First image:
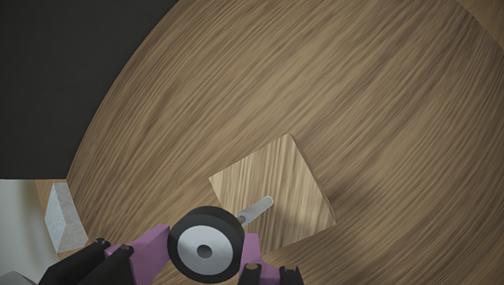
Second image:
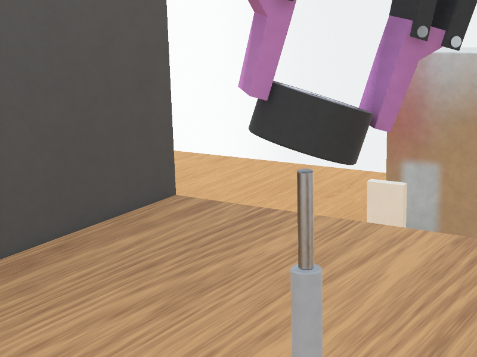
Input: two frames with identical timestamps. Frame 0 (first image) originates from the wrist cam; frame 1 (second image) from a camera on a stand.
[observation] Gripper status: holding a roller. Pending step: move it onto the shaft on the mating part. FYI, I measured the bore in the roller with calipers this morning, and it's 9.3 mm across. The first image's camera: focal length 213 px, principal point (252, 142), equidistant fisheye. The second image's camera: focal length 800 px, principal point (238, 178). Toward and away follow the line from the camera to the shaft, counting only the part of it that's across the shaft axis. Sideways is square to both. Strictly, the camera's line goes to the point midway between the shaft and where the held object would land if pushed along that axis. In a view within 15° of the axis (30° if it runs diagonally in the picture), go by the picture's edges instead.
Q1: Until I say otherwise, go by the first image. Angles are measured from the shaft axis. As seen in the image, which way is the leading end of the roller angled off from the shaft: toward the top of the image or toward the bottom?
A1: top
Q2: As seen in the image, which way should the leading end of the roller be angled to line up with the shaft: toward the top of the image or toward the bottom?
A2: bottom
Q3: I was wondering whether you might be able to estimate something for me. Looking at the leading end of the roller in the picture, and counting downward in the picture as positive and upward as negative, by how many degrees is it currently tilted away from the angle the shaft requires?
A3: -13°
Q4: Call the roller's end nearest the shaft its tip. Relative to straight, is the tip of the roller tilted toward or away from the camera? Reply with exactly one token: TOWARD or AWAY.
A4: AWAY
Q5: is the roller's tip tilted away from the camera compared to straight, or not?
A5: yes
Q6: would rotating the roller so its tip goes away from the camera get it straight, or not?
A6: no
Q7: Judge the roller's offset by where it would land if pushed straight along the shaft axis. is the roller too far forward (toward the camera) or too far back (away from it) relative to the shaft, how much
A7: too far back, 2 mm
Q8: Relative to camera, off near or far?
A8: Far
